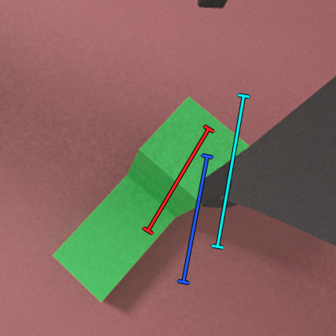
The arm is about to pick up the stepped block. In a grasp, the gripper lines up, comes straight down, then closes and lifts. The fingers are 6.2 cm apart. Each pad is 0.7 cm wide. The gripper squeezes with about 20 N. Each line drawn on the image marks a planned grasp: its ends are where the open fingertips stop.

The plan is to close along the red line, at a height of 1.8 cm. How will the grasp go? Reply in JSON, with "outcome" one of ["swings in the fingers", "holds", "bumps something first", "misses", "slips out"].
{"outcome": "holds"}
